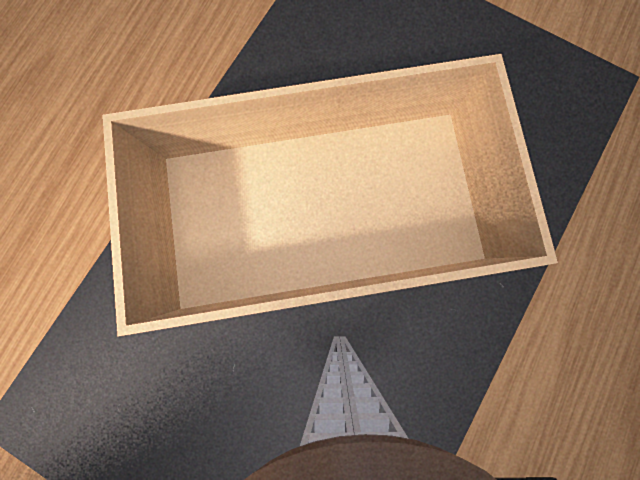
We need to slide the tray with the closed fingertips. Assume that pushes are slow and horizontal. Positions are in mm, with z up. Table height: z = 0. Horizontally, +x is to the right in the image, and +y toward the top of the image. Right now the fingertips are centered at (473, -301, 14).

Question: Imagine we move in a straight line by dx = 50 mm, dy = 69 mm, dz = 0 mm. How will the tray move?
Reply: It slides, and turns counterclockwise by about 20° (seen from above).
